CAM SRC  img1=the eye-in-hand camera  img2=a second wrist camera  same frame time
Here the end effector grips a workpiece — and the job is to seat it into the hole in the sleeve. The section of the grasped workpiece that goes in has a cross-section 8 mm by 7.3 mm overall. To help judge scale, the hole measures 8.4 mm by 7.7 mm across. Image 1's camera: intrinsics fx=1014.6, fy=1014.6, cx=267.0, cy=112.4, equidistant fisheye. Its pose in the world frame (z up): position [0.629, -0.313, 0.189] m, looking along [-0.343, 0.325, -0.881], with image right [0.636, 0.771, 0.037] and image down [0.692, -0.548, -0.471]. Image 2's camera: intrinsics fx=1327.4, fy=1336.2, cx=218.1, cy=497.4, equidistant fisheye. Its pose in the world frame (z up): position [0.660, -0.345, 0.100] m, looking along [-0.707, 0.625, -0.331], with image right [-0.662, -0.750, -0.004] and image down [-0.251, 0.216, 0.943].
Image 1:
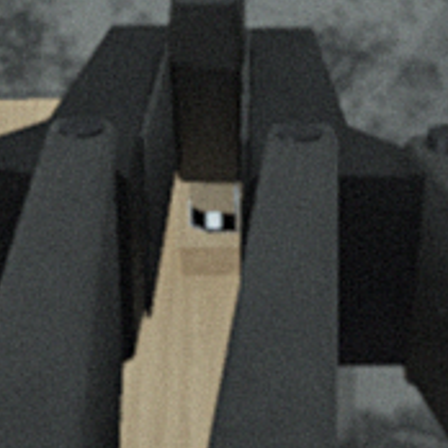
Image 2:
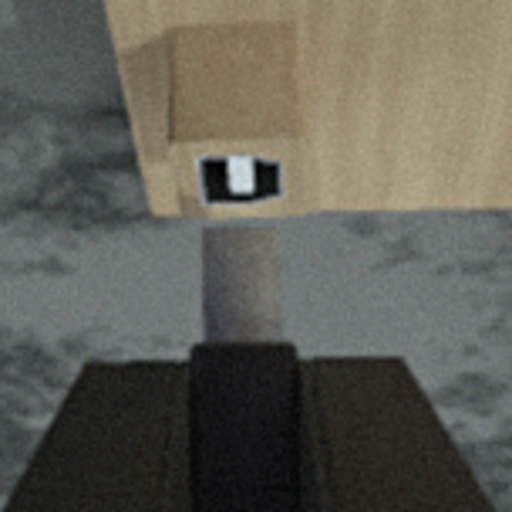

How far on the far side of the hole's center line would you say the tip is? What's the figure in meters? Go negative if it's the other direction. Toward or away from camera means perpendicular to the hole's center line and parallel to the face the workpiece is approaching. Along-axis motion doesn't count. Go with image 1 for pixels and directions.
0.000

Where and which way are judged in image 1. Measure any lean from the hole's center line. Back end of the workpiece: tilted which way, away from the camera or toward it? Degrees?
Away from the camera, 10°

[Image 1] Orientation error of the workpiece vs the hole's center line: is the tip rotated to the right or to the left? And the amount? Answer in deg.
0°

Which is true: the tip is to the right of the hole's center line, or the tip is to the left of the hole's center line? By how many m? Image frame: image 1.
0.000 m

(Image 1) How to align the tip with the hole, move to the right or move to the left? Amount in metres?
0.000 m

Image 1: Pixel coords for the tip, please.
(213, 193)

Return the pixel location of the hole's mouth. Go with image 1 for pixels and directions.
(213, 208)

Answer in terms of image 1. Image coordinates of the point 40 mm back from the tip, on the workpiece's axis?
(207, 29)

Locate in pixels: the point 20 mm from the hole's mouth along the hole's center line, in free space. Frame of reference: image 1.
(212, 158)

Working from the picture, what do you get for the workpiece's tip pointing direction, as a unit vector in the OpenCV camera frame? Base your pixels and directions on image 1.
[-0.02, 0.61, 0.79]

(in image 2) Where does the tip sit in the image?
(241, 239)

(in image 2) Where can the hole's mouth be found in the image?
(240, 180)

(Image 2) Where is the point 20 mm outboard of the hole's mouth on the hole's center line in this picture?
(241, 362)

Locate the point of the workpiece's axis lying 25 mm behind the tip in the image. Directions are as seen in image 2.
(245, 495)

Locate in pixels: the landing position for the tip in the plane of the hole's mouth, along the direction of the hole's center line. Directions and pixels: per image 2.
(240, 180)

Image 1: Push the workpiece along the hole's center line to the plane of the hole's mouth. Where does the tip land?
(213, 208)

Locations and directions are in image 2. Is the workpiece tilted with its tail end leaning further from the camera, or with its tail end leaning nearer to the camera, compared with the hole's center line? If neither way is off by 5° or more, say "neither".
further

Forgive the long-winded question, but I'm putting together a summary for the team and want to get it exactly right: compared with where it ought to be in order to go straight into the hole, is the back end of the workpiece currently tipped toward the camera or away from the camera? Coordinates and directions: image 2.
Away
